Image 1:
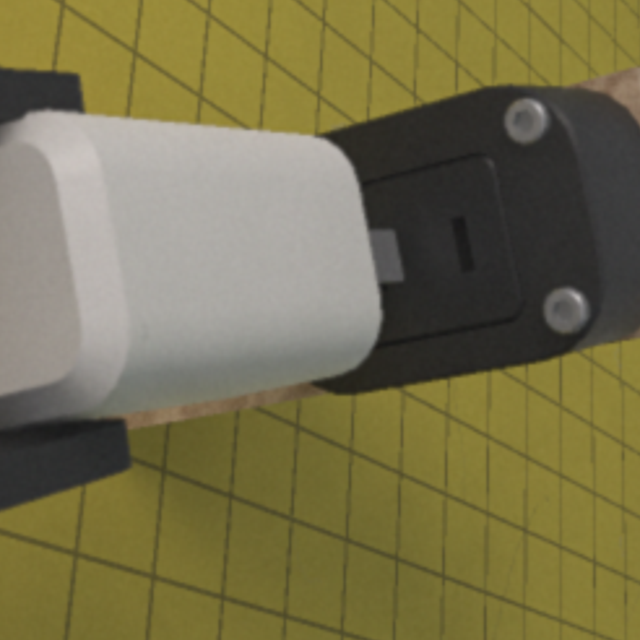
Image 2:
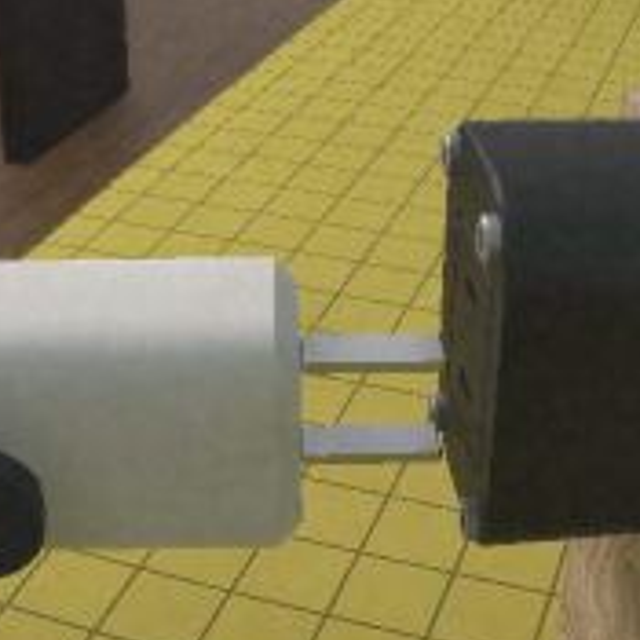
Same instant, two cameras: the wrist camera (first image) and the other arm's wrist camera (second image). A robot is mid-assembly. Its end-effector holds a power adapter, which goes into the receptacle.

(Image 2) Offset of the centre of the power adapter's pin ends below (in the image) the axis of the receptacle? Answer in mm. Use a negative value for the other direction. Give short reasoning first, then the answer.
Tip at [442, 398], receptacle at [468, 340]
Gap along the axis ≈ 2.7 mm
Pushed straight in, it lands at [464, 397]
Its miss has a component of 56.3 px down in the image
Scale that way ≈ 8.46 px/mm
Offset = 56.3 / 8.46 = 6.7 mm
Answer: 6.7
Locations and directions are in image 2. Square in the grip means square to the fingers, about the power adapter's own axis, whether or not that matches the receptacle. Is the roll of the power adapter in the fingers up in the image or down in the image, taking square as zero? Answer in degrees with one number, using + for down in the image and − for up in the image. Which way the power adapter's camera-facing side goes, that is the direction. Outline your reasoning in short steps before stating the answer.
Across its tip, its midline runs from [439, 447] to [444, 346]
Square in the fingers, that would run from [438, 443] to [445, 350]
So it's rolled about 7° up in the image
Answer: -7
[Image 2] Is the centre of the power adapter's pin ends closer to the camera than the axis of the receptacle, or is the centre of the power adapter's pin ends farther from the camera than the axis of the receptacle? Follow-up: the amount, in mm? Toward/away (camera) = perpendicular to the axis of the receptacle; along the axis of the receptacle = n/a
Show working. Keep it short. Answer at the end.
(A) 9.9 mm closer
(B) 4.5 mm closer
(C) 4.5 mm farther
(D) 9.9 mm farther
Image 2: tip at [442, 398], receptacle at [468, 340]
Image 1: tip at [352, 267], receptacle at [418, 254]
Let g be the gap along the axis, d the offset away from image 2's camera, and s the offset downward in image 2
s ≈ 6.7 mm
In image 2 it looks 3.5 mm out along the axis: 0.98 g + 0.19 d = 3.5
In image 1 it looks 0.4 mm across the axis (down is positive): -0.8 d + 0.6 s = 0.4
Solving: g = 2.7 mm, d = 4.5 mm
Answer: C
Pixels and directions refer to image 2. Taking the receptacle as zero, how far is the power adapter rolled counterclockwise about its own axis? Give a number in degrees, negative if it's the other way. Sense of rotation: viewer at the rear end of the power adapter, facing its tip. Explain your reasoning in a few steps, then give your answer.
Across its tip, its midline runs from [439, 447] to [444, 346]
Matched to the receptacle, that would run from [439, 446] to [445, 347]
So it's rolled about 1° counterclockwise
Answer: 1
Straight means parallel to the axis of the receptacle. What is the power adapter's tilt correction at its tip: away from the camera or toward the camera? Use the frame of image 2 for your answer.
The tip needs 3° away from the camera.
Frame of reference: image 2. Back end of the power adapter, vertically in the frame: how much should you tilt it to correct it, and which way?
2°, down
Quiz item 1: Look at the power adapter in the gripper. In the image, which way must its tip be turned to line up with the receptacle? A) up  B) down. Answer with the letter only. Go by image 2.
A
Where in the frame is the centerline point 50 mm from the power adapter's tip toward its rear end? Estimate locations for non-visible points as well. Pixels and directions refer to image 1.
[71, 277]
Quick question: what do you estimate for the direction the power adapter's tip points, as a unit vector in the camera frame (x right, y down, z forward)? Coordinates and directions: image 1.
[0.52, -0.03, 0.85]
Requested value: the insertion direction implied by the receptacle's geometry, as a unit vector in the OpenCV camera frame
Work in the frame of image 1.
[0.51, -0.09, 0.85]
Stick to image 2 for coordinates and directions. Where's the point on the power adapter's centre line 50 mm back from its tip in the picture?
[24, 404]
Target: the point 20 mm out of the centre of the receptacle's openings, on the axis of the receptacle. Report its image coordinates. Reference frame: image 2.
[296, 349]
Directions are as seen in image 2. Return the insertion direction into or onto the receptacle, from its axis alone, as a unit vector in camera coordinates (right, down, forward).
[0.99, -0.05, 0.15]
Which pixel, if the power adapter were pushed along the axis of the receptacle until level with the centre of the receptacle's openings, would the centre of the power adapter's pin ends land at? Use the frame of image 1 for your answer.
[364, 265]
